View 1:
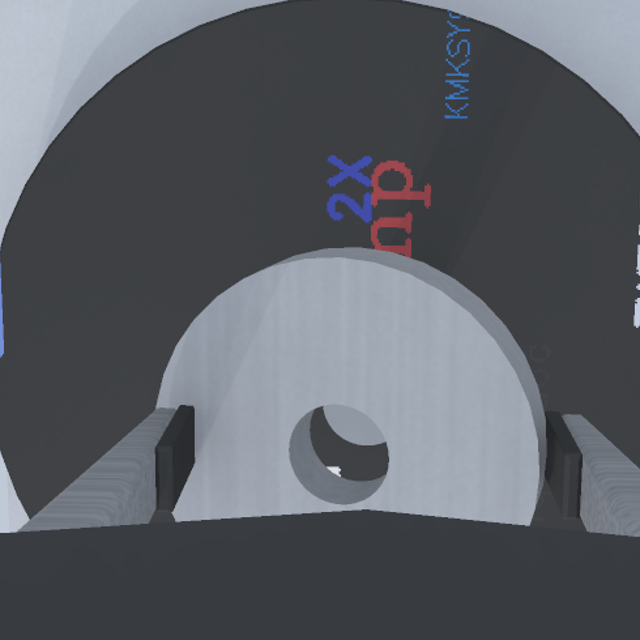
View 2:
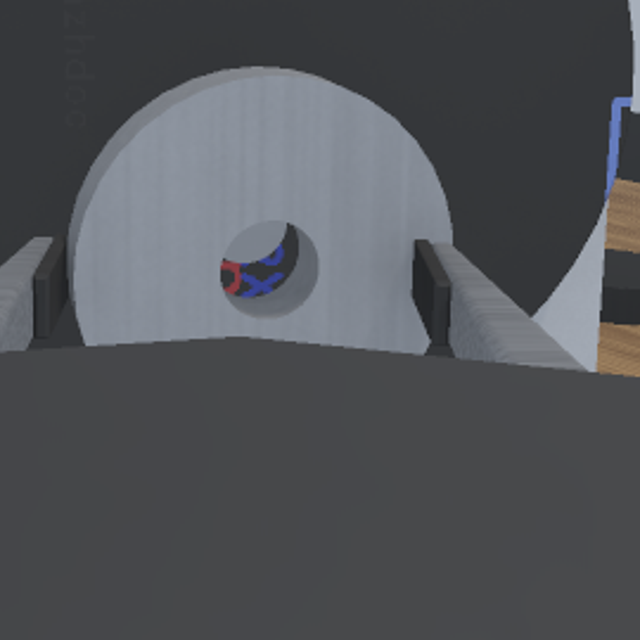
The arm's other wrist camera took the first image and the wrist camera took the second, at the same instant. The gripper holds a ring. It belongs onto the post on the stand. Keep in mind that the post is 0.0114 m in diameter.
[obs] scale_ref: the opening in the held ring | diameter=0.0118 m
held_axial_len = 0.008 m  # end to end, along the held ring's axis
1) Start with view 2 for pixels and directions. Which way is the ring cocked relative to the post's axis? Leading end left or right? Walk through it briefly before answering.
Leading end at (252, 250)
10 mm back along its center line: (274, 275)
If it were straight, that would be at (259, 276)
The difference has a component of 14.9 px right
At about 8.82 px/mm, that's 14.9 / 8.82 = 1.7 mm
Its rear end leans asin(1.7 / 10) = 10° that way, so its leading end points left
Answer: Left
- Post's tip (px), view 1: (366, 403)
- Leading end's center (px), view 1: (356, 434)
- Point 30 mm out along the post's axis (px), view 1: (343, 481)
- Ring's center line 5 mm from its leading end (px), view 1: (345, 446)
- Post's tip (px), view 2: (244, 222)
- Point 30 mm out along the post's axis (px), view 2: (264, 295)
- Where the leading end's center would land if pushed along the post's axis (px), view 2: (244, 222)
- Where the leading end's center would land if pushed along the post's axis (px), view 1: (366, 403)
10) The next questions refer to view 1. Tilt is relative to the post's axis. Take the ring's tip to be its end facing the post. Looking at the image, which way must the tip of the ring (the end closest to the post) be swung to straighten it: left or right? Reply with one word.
left
